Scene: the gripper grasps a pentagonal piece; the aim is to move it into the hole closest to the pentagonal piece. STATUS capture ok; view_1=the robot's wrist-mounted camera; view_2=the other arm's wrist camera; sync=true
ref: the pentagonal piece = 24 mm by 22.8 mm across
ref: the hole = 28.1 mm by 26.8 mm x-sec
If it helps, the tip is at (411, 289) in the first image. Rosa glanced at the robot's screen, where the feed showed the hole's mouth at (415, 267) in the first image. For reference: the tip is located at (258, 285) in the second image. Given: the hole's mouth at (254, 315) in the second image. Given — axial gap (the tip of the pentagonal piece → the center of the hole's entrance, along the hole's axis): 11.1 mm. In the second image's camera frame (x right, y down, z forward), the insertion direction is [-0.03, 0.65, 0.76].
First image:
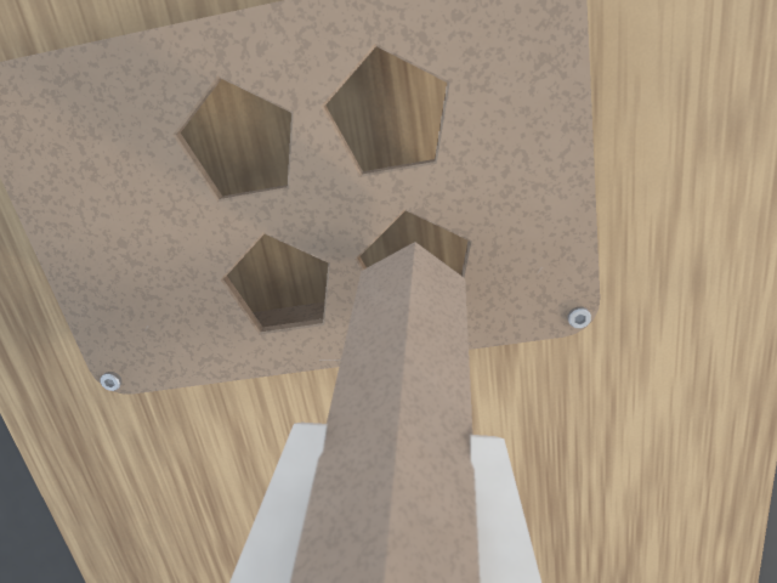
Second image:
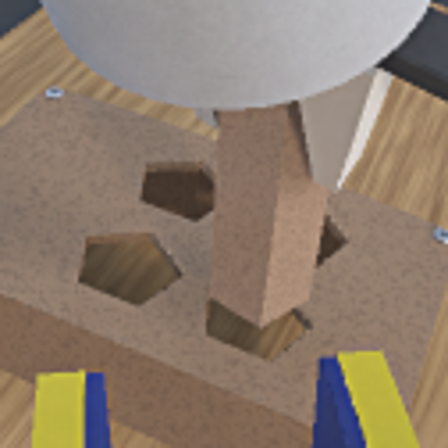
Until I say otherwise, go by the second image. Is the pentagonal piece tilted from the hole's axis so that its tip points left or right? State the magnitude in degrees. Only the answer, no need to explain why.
Right, 5°
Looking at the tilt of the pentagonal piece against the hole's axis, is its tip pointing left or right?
Right
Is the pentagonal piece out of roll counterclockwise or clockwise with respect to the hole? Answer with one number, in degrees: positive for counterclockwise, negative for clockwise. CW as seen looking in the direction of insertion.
-13
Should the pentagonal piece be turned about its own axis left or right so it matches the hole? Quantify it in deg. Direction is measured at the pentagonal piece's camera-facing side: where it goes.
Right, 13°
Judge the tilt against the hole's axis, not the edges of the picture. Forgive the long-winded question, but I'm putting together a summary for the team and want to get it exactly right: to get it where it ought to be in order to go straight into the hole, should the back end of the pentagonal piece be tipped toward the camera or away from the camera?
Away
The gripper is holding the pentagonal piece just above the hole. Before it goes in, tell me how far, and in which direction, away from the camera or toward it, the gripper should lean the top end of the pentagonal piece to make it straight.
8 degrees, away from the camera
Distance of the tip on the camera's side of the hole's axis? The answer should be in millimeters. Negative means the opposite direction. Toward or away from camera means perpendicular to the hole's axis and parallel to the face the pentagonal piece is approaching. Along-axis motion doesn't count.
0.7
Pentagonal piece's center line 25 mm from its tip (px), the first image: (405, 358)
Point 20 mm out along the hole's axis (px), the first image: (414, 301)
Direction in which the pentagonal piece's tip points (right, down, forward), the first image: [0.08, -0.55, 0.83]
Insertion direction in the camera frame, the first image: [0.06, -0.42, 0.91]
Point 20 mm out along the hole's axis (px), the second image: (270, 258)
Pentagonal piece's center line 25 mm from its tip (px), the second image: (267, 215)
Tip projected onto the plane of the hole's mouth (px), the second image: (250, 316)
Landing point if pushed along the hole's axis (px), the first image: (412, 270)
